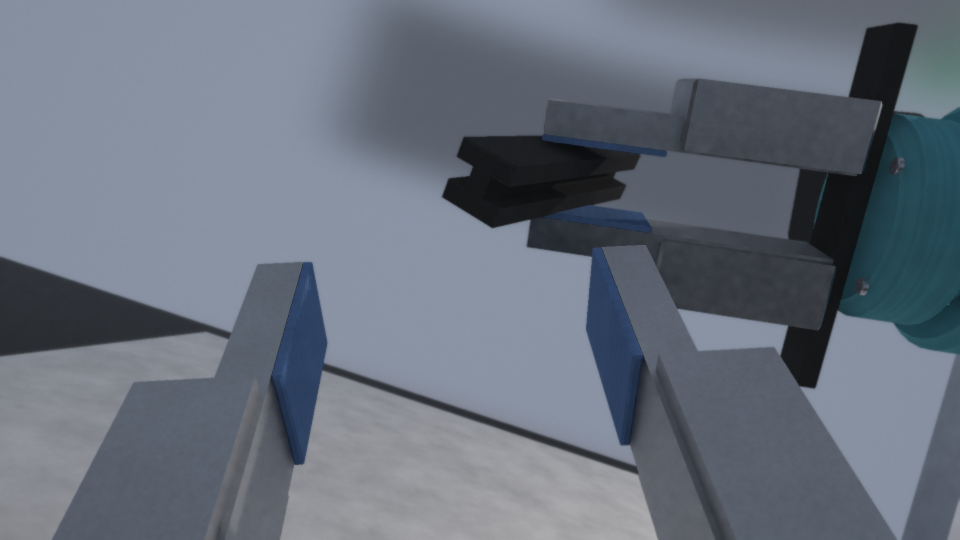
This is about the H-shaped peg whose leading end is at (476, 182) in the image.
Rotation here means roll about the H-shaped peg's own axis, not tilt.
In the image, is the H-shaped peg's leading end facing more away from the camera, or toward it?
toward

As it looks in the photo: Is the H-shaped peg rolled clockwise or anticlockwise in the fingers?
clockwise

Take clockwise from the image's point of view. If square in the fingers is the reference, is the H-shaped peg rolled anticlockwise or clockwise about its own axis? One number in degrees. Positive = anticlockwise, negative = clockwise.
-16

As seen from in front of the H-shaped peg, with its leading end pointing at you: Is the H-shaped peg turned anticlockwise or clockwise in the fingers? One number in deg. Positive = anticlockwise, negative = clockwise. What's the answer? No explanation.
-16
